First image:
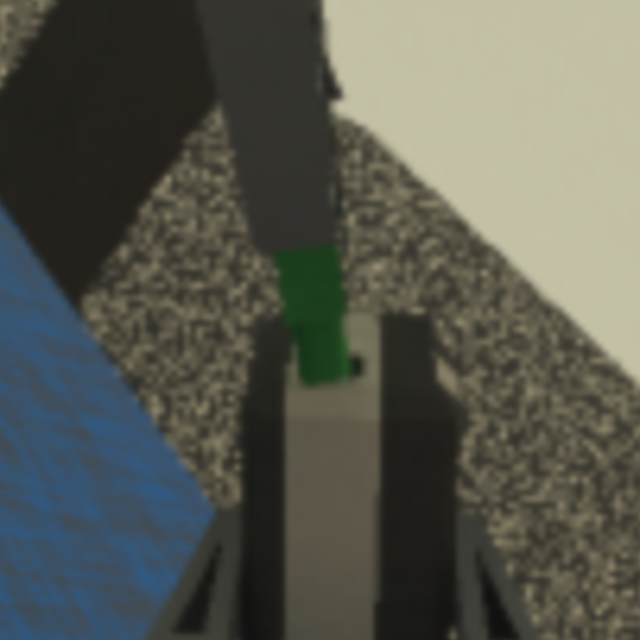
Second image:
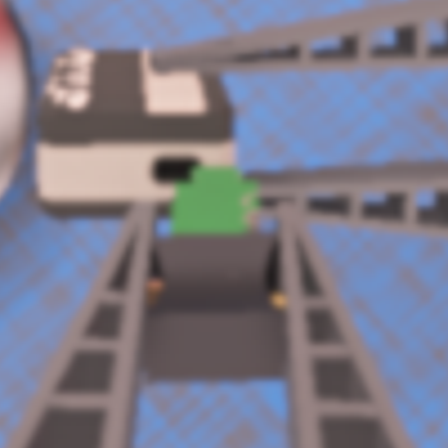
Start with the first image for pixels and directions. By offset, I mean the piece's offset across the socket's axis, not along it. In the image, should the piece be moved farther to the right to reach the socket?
Yes

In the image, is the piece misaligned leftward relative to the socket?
Yes

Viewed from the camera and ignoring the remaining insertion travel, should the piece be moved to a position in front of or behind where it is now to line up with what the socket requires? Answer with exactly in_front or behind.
behind

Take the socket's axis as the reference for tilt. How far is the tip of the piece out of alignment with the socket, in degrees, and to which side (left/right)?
10 degrees, right

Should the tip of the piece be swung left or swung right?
It should be swung left.
